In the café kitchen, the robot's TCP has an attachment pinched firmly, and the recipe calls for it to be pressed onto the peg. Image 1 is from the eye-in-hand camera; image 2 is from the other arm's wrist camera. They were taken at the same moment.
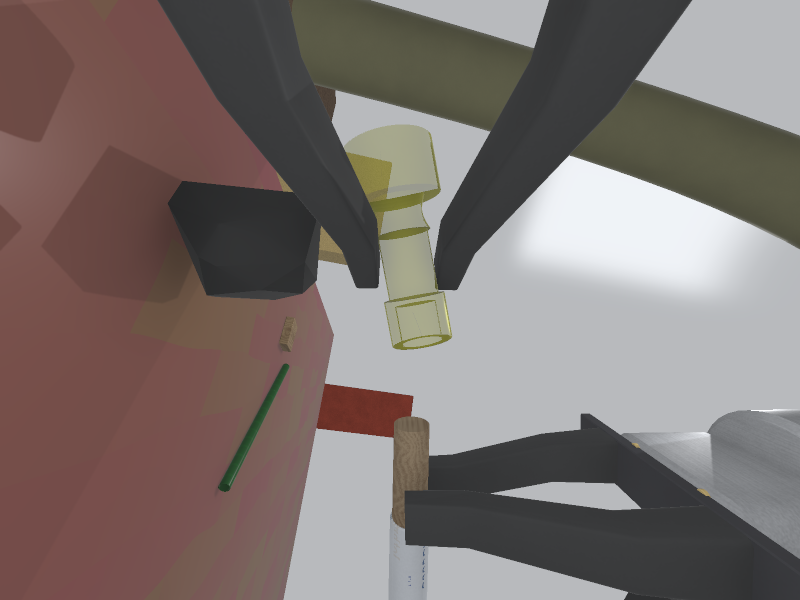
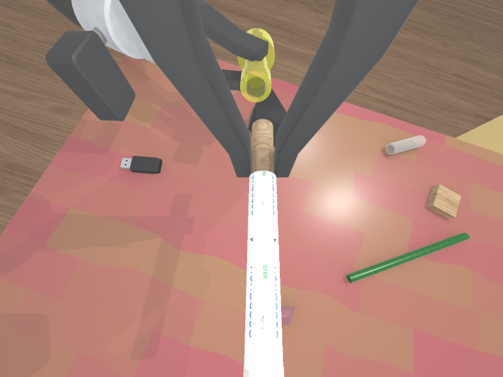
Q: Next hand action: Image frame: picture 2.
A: Tilt the attachment's rear end 12° toward the camera, pivoting on its leading end. Move the attachment 5 mm right and 3 mm away from the camera. Then push it straight on.
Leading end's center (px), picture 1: [422, 341]
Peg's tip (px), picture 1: [411, 423]
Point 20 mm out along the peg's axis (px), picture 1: [412, 377]
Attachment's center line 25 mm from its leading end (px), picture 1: [410, 279]
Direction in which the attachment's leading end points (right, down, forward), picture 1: [0.18, 0.98, 0.06]
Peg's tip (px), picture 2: [262, 126]
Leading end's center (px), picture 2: [255, 87]
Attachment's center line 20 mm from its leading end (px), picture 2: [255, 75]
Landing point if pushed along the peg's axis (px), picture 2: [255, 123]
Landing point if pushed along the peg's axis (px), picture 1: [419, 429]

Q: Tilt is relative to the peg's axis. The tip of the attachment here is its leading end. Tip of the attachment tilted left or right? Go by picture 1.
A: Right

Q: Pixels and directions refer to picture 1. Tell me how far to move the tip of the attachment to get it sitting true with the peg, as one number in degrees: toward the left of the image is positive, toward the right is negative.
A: 12°

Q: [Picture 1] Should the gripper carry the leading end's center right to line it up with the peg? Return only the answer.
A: No
